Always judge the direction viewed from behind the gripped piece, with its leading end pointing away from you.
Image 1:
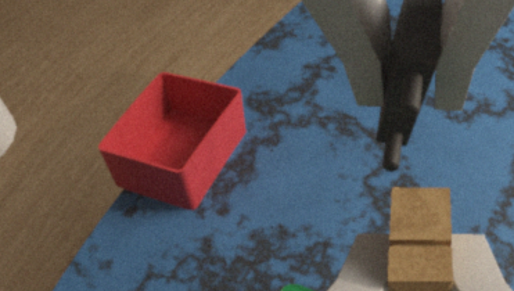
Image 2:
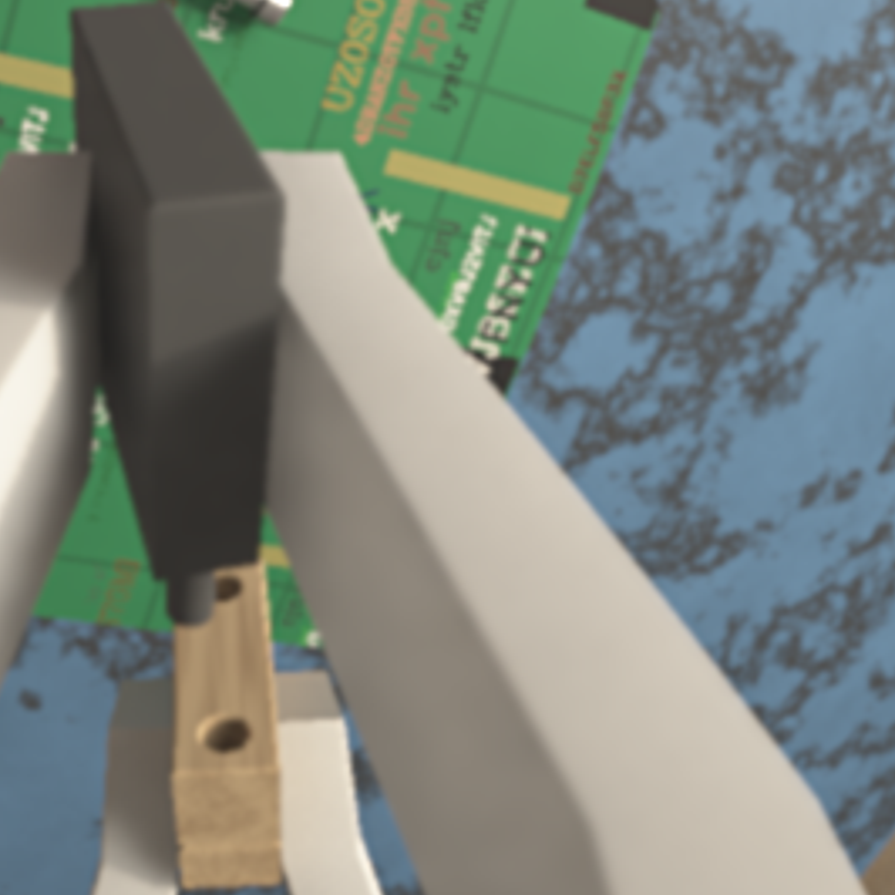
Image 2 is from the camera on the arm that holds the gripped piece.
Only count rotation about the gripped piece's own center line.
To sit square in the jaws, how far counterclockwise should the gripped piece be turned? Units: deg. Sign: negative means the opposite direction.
-12.7
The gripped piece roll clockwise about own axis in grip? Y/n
no
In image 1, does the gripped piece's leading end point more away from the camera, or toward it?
toward
